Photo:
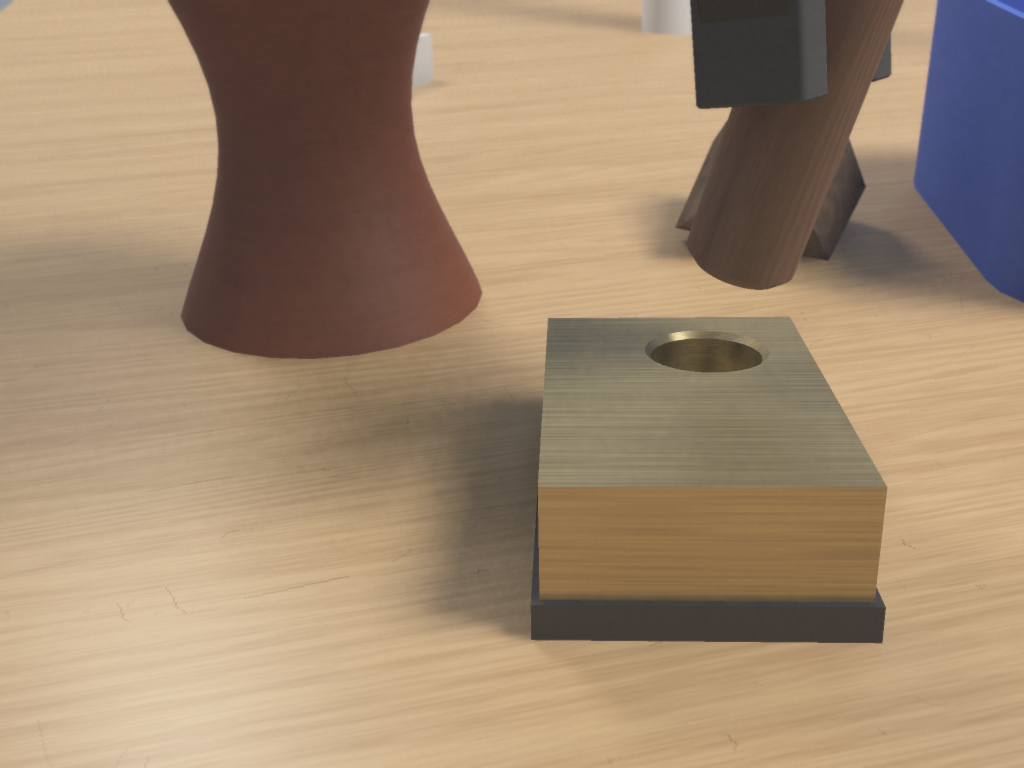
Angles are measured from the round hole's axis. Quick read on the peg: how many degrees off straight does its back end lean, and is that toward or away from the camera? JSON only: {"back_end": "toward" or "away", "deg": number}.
{"back_end": "toward", "deg": 9}

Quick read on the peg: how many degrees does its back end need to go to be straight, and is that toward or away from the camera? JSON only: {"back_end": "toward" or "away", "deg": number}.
{"back_end": "away", "deg": 9}

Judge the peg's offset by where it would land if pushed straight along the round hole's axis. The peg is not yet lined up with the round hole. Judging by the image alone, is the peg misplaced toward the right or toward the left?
Toward the right

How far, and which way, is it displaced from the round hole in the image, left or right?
4.5 mm right

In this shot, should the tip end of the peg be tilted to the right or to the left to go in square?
It should be tilted to the right.

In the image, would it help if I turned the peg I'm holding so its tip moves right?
Yes

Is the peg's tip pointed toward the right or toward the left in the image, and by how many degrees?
Toward the left, 16°

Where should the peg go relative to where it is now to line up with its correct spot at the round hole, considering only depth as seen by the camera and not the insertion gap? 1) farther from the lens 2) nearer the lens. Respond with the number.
2

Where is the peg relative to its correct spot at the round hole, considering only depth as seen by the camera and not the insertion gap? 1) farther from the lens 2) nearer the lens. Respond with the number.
1
